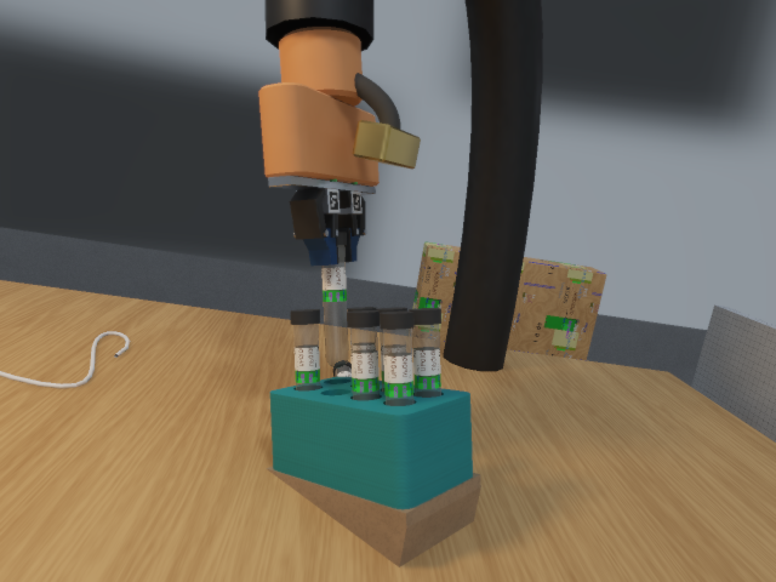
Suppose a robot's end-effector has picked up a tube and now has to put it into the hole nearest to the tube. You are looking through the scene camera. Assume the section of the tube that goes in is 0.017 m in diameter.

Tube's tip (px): (337, 367)
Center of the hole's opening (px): (337, 381)
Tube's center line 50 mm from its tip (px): (334, 298)
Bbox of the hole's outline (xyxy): [323, 378, 350, 384]
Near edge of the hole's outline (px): (337, 384)
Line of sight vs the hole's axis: 79.6 degrees
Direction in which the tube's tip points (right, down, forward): [0.04, 1.00, 0.03]
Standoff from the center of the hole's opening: 10.5 mm
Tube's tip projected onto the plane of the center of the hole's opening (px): (338, 381)
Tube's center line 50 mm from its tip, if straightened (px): (334, 298)
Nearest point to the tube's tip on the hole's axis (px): (336, 367)

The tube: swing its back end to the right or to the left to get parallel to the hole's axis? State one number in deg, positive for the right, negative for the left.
0.0

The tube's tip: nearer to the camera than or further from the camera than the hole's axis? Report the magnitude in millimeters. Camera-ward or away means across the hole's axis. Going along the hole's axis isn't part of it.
Can't tell exactly from this view: somewhere between 13.0 mm nearer and 7.0 mm further. I'd look again from closer, or from another side.
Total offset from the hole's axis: 2.3 mm
